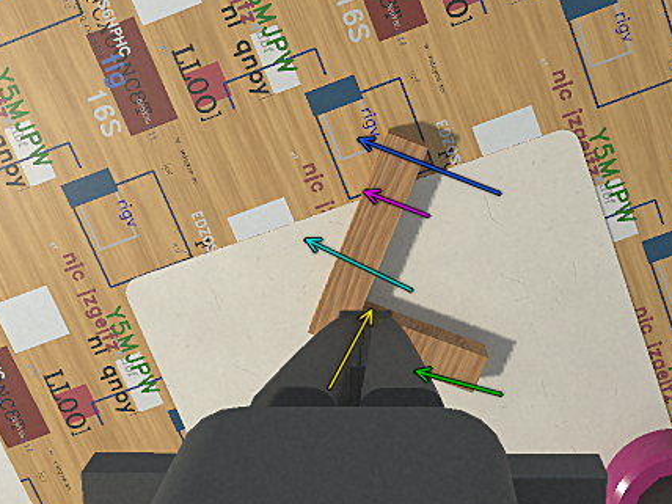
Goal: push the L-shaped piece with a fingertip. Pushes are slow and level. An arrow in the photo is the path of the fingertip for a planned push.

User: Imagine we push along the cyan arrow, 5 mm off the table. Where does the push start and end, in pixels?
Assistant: From [411, 290] to [306, 239]

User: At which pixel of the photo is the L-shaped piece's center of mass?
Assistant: [386, 280]

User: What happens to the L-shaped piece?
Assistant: It slides along with almost no turn.
